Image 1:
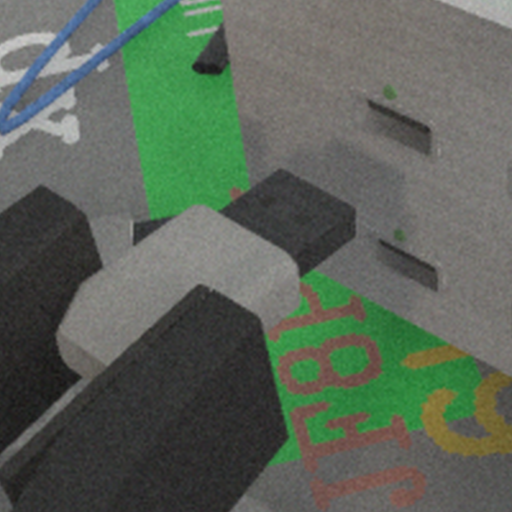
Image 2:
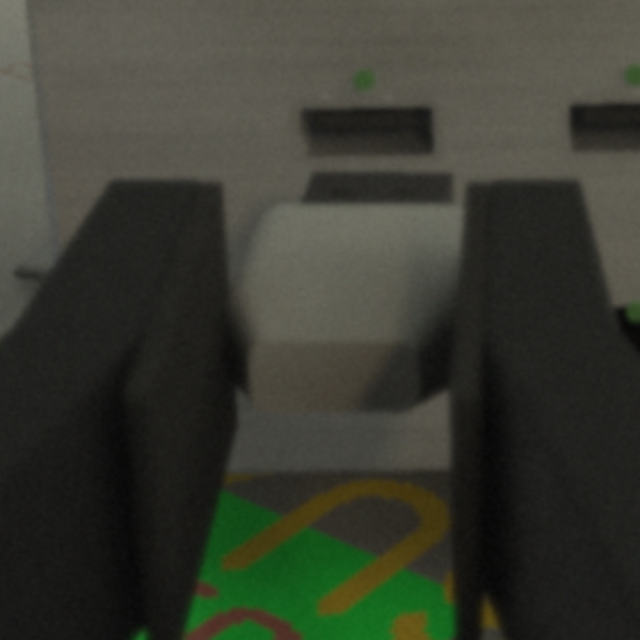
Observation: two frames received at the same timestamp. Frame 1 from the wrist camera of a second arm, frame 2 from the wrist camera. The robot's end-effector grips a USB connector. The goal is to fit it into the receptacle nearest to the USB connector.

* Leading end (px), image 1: (318, 200)
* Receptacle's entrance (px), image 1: (393, 125)
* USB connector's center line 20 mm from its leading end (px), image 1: (197, 290)
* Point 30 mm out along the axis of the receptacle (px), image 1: (227, 258)
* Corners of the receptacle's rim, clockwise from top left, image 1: (355, 93), (430, 127), (432, 157), (357, 123)
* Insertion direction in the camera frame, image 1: [0.57, -0.59, 0.57]
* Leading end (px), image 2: (382, 195)
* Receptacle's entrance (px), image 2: (367, 131)
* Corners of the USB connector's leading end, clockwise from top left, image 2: (311, 170), (453, 171), (453, 221), (313, 220)
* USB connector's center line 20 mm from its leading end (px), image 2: (358, 287)
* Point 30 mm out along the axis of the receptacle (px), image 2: (332, 273)
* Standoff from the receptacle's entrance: 0.0174 m
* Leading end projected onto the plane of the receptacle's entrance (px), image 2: (398, 120)
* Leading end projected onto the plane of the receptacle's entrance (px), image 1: (411, 126)
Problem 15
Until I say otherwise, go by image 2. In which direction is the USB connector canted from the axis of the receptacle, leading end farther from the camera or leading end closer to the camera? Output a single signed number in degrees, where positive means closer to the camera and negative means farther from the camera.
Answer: -3
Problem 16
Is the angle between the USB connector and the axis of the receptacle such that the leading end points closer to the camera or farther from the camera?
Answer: Farther
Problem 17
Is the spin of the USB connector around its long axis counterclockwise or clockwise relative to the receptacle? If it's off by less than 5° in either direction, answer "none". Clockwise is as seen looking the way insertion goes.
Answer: none
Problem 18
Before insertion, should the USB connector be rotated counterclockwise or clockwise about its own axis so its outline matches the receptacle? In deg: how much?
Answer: 1° counterclockwise
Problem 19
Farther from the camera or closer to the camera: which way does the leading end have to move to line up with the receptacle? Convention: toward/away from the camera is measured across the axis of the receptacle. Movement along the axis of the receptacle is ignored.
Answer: Farther
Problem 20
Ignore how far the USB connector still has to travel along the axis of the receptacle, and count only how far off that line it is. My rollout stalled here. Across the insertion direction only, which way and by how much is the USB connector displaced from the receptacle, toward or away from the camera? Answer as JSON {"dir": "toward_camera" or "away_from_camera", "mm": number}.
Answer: {"dir": "toward_camera", "mm": 1.8}
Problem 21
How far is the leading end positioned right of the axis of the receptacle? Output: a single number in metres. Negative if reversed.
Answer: 0.0026
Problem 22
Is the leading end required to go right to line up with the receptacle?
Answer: No
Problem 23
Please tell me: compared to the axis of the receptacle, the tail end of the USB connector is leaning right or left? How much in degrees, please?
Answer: 1° left
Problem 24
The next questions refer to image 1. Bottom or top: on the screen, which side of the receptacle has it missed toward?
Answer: bottom
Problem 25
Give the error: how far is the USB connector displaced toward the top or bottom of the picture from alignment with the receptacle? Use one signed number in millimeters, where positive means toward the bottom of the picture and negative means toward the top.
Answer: +1.6 mm
